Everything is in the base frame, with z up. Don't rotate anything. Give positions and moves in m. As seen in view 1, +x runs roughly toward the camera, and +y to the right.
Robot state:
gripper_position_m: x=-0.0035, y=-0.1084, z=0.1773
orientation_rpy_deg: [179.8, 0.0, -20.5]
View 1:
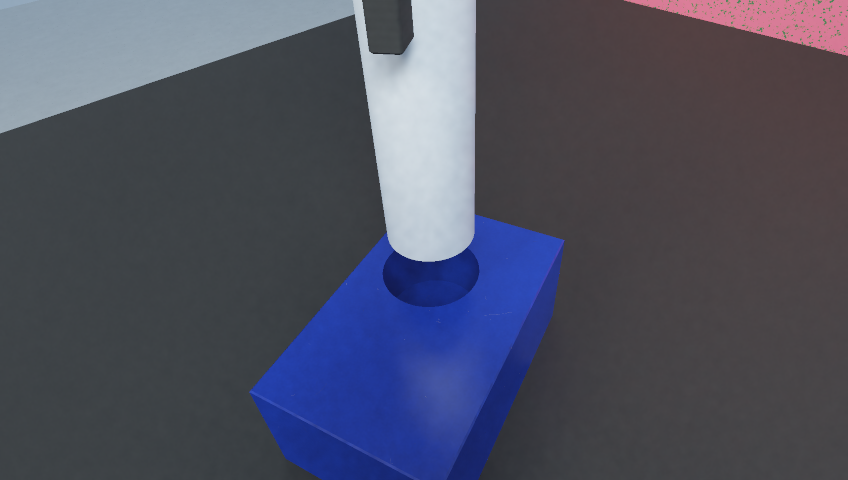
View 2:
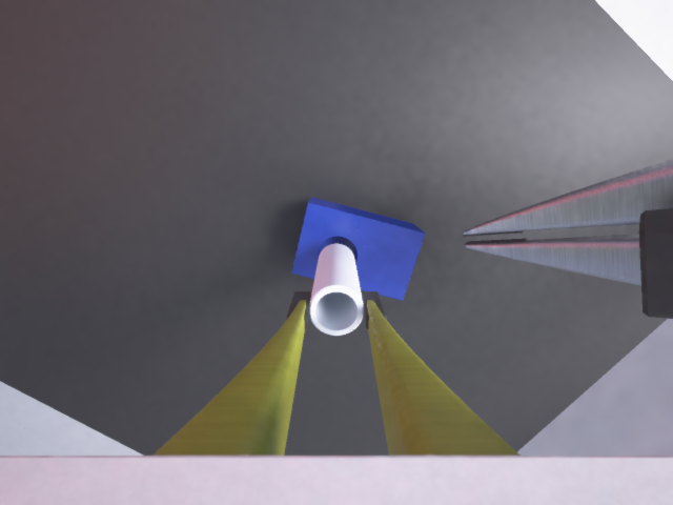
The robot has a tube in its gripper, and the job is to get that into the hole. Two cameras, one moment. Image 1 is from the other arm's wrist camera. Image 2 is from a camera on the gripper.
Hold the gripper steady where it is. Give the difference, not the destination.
x=0.0000, y=0.0000, z=0.0000
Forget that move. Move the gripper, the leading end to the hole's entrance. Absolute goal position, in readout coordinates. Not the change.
x=-0.0030, y=-0.1095, z=0.1593
